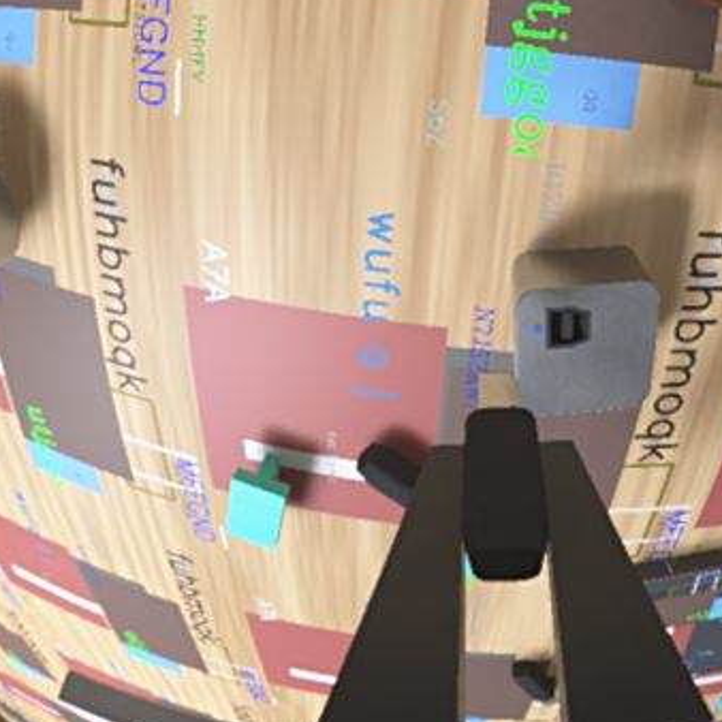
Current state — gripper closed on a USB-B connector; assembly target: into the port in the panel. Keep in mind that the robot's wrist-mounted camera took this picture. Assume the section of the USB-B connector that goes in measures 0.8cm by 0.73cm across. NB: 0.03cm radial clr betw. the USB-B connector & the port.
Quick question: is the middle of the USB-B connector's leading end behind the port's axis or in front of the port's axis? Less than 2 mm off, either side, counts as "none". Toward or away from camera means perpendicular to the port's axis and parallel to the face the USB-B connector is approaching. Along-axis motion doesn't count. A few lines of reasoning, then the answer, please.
Leading end at (499, 389), port at (568, 327)
Gap along the axis ≈ 18.9 mm
Pushed straight in, it lands at (496, 339)
Its miss has a component of 0.2 px away from the viewer
Scale that way ≈ 3.86 px/mm
Offset = 0.2 / 3.86 = 0.1 mm
Final answer: none
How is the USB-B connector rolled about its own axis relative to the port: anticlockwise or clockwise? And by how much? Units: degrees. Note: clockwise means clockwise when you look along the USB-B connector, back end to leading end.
1° anticlockwise
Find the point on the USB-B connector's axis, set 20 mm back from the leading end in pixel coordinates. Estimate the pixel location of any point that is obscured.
(502, 459)
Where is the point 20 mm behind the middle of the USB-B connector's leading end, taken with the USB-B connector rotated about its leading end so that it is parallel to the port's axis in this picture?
(502, 459)
